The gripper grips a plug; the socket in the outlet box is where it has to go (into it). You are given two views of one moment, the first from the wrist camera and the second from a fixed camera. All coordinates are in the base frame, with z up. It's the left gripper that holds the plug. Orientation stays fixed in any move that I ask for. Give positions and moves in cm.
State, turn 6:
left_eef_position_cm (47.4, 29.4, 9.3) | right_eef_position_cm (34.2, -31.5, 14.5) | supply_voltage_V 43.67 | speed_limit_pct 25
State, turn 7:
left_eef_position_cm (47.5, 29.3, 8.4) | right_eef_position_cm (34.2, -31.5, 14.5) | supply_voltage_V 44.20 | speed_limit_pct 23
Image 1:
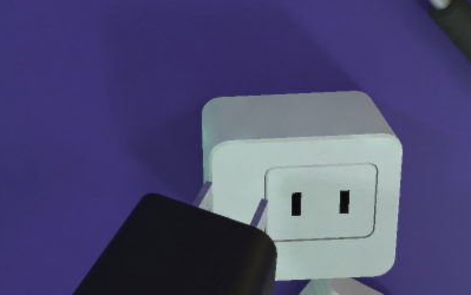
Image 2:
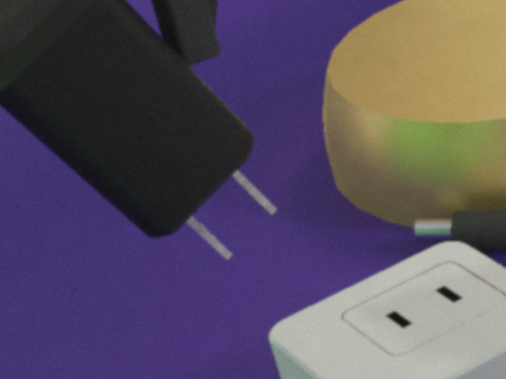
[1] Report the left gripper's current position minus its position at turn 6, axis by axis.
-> (0.1, -0.1, -0.9)

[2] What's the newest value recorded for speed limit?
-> 23%

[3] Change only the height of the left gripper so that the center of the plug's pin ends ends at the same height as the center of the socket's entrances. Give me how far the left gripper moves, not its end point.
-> (0.0, 0.0, -2.2)
